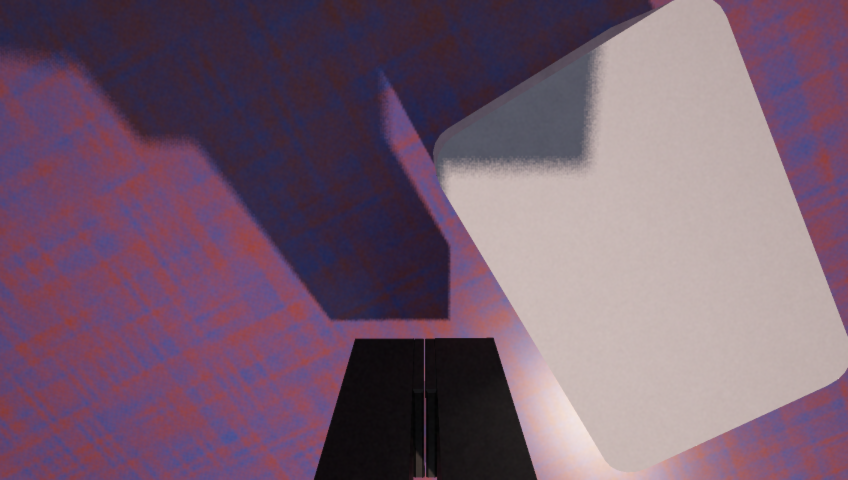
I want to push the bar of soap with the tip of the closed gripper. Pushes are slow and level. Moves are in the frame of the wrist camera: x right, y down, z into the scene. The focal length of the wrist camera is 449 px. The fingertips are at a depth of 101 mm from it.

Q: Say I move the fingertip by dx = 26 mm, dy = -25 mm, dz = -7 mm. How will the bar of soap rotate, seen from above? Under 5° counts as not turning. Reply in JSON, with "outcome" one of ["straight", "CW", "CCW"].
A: {"outcome": "CW"}

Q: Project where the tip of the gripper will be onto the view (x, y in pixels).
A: (550, 265)
